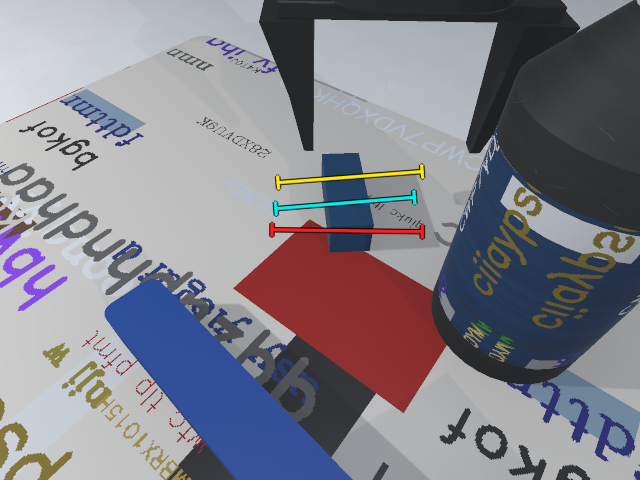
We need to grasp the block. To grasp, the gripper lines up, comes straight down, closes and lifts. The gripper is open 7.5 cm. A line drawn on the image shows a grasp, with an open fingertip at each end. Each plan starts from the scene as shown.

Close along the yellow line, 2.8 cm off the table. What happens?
The fingers miss it, and close on air.

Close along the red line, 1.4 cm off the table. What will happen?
A finger hits the bottle on the way in.
